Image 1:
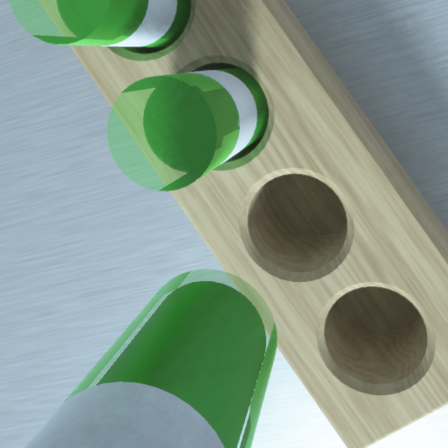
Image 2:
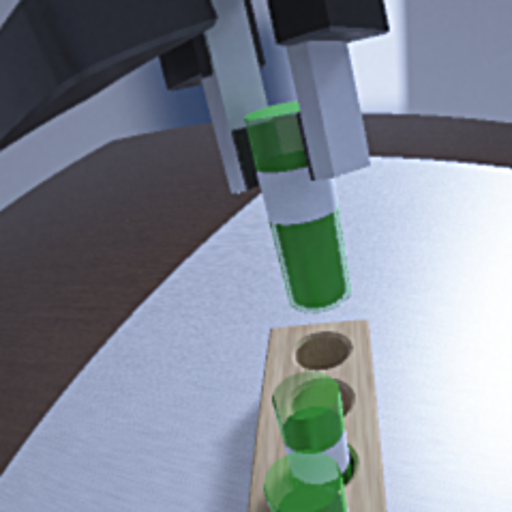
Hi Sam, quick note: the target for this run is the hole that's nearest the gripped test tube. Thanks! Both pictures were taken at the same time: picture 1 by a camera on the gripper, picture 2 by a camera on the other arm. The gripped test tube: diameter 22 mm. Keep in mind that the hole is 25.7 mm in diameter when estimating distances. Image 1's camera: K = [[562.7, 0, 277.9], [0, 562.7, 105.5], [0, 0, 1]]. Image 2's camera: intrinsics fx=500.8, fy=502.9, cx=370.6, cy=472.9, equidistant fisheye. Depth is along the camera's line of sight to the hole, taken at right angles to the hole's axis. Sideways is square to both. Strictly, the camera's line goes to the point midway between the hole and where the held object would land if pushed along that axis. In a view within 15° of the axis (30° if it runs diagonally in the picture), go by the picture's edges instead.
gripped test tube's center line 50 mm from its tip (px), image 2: (292,160)
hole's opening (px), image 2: (320,401)
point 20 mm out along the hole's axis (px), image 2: (314,364)
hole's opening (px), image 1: (295,225)
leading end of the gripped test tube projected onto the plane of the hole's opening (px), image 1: (272,233)
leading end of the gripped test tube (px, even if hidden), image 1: (211,332)

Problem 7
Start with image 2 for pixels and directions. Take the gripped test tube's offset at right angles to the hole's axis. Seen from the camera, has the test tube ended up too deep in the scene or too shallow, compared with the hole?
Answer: Too shallow

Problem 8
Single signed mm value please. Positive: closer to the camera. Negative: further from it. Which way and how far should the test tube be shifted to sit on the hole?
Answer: -2
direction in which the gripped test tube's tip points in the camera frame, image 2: [0.11, 0.61, 0.78]

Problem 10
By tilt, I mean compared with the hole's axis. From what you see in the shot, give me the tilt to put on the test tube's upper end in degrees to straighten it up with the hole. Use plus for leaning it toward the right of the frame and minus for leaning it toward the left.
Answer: 3°
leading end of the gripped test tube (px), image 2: (320,297)
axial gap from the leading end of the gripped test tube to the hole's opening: 52 mm
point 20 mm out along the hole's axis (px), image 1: (281,253)
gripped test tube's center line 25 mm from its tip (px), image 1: (159,431)

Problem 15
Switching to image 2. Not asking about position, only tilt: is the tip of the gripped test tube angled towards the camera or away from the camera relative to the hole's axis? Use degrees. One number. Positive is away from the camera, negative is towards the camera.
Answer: -1

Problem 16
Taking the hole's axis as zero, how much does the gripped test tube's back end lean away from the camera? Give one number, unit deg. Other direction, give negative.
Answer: 1
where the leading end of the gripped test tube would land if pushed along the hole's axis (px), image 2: (335,402)
